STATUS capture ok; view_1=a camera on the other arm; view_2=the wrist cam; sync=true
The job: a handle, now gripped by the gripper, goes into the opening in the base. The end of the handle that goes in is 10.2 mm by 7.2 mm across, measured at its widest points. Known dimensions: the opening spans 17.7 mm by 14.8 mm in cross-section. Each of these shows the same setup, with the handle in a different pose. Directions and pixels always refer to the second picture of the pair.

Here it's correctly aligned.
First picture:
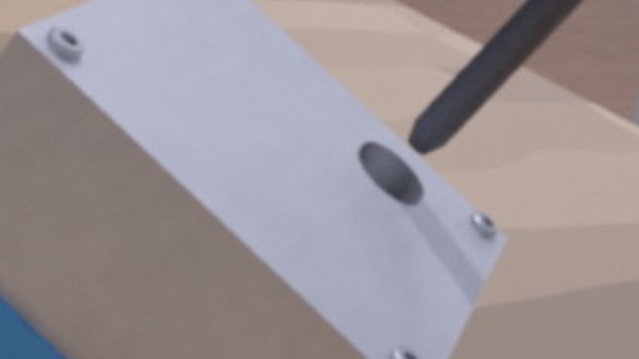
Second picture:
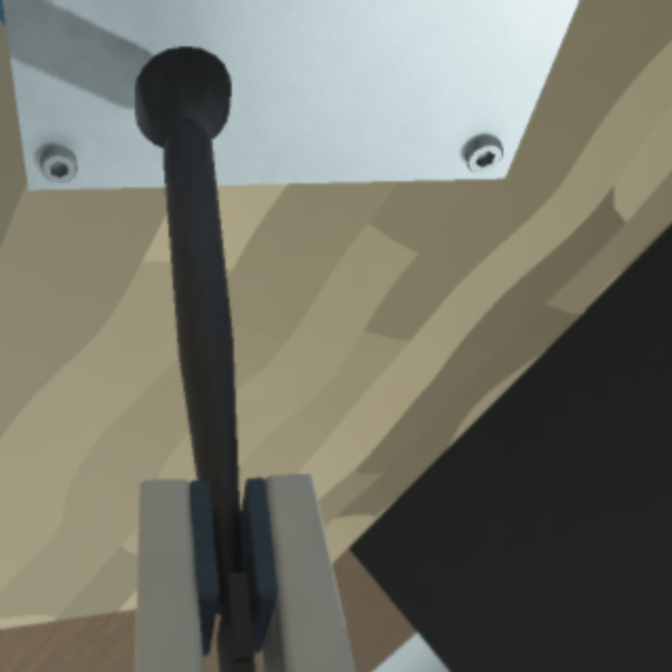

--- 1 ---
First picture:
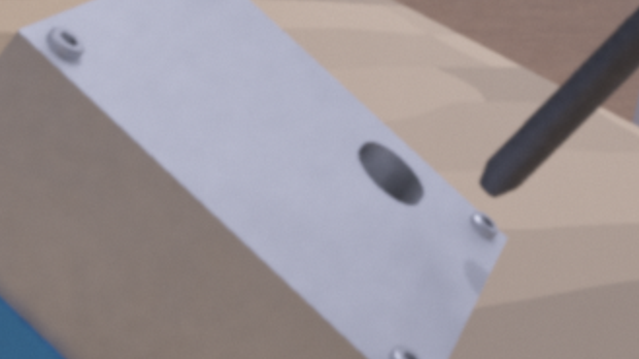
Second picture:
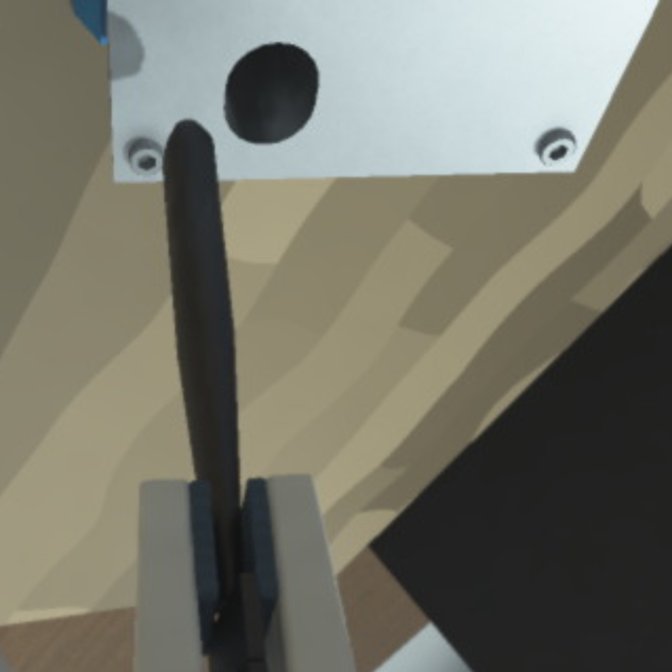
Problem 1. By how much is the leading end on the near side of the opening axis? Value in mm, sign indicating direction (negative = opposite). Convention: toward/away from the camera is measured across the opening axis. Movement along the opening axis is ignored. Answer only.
5.4
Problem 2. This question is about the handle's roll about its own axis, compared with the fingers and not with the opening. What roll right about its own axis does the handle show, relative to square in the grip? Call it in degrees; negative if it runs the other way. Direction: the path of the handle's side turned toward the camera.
8
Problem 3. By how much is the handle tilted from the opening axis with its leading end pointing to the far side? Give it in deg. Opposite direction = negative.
0
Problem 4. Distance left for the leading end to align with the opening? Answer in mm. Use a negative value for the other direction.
-13.6
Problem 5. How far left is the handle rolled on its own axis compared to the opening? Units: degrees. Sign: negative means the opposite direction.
-8
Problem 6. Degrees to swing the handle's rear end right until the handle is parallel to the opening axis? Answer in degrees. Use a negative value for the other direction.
0
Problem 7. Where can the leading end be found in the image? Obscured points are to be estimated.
[186, 136]
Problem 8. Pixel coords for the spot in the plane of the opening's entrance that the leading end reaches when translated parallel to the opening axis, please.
[180, 81]
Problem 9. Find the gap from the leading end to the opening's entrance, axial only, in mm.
11.8 mm
